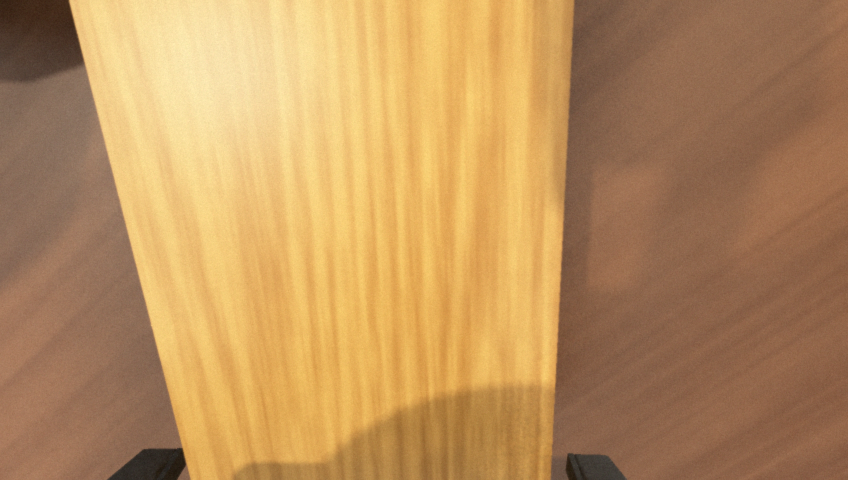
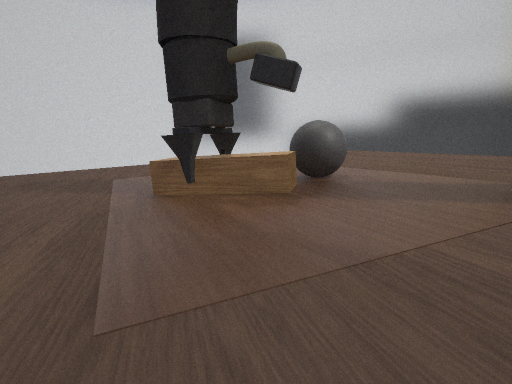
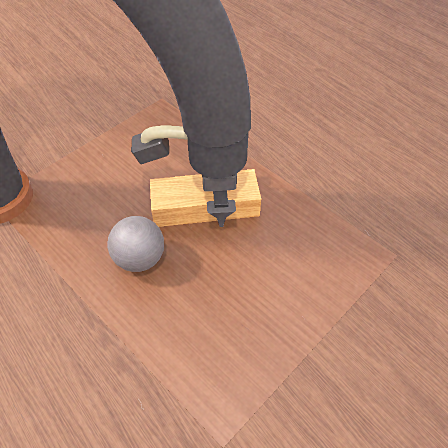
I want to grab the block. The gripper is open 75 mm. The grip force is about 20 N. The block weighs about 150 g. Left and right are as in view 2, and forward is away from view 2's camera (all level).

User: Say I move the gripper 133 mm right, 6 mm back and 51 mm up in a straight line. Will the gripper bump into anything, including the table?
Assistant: Yes.
